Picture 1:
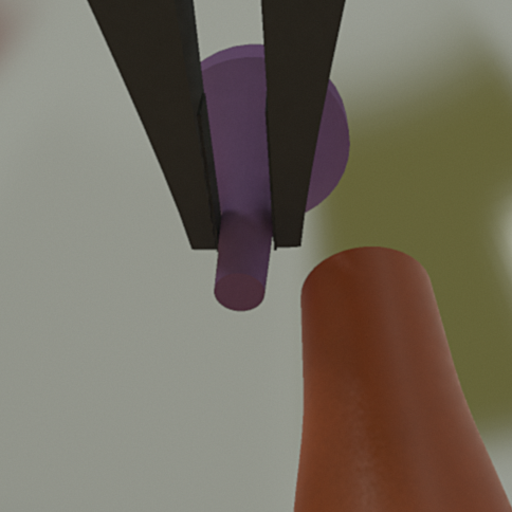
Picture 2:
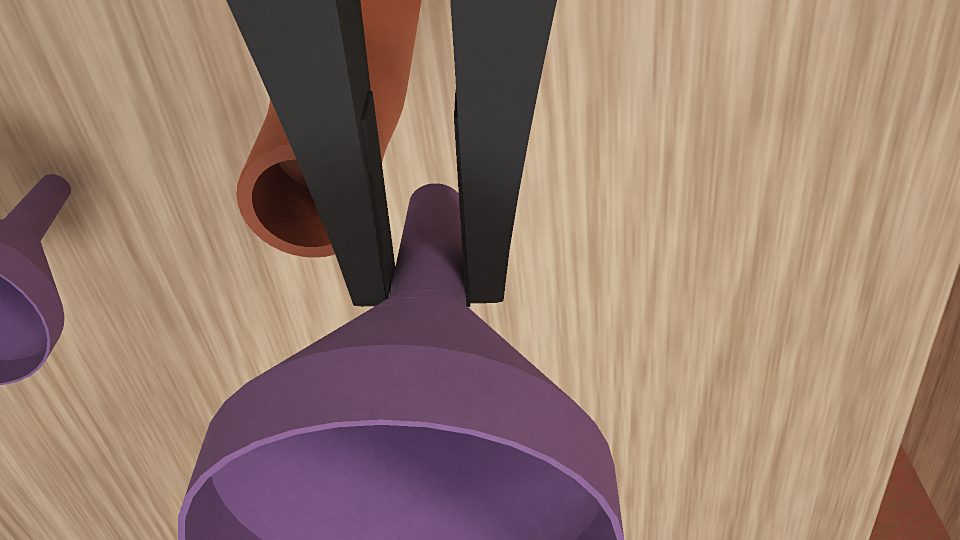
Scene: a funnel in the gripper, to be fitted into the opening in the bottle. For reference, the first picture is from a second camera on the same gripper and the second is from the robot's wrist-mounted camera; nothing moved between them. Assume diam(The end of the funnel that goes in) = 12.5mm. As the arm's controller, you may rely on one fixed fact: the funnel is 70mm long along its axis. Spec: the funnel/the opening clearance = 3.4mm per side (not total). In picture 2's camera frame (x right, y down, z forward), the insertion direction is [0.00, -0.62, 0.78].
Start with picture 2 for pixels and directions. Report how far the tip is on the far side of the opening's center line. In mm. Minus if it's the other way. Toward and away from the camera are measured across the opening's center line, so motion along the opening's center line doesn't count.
-6.6
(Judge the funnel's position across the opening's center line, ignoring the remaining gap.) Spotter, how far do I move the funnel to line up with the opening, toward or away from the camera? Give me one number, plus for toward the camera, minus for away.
-6.6 mm
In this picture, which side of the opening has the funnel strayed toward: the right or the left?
It has strayed toward the right.
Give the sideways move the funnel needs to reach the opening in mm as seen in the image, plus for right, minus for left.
-23.5 mm
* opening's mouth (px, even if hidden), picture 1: (365, 294)
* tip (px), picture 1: (239, 292)
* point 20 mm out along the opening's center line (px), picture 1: (355, 229)
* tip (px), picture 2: (436, 206)
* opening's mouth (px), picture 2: (304, 205)
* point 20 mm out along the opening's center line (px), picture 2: (284, 272)
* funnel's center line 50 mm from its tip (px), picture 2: (415, 425)
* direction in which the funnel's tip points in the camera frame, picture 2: [0.01, -0.66, 0.75]
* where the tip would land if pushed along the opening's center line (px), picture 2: (436, 201)
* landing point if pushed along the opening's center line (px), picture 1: (238, 298)
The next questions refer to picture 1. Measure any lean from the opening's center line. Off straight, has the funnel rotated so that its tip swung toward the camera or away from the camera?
Toward the camera
